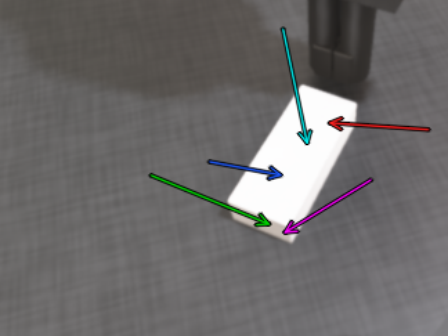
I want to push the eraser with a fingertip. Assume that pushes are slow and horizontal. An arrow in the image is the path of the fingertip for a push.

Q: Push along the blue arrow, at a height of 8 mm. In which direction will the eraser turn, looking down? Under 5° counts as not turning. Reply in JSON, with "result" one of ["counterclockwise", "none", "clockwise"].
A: {"result": "counterclockwise"}
